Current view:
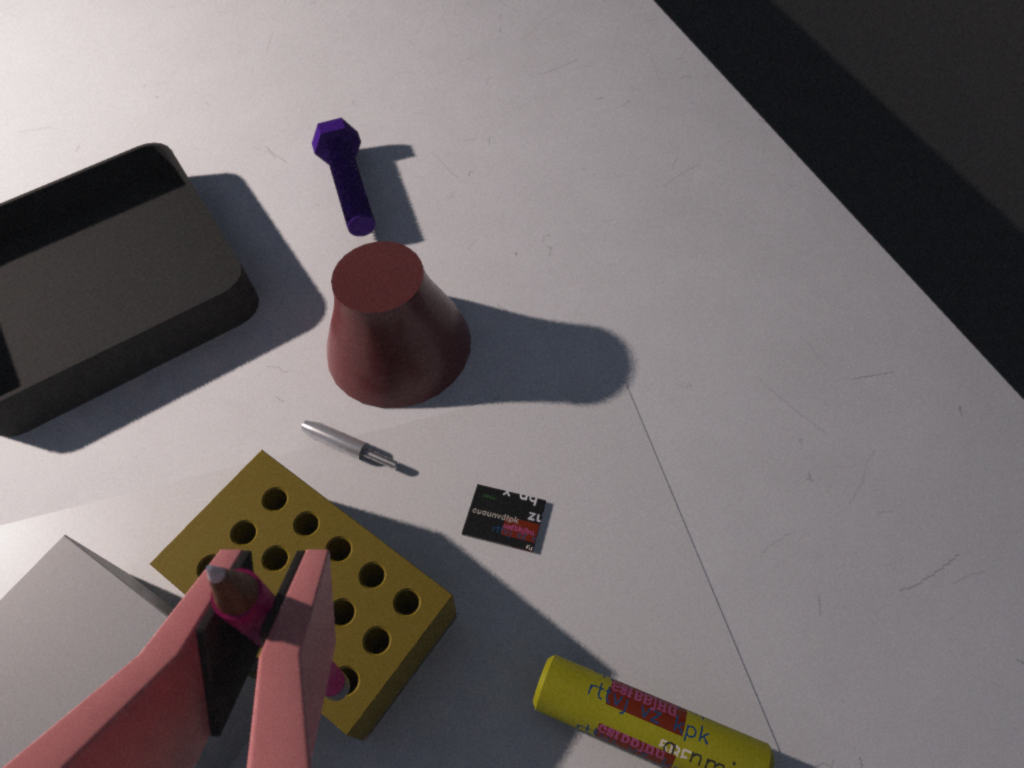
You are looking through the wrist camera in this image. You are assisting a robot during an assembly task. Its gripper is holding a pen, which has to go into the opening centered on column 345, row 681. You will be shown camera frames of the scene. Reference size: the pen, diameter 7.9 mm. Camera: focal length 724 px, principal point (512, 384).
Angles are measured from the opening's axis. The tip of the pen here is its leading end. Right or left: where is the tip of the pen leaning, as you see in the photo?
left
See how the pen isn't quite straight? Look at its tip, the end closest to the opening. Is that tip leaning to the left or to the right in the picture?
Left
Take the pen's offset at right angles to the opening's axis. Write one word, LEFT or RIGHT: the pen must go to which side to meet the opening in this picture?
LEFT
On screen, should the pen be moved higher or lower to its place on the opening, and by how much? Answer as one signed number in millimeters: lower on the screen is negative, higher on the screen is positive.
+5.6 mm
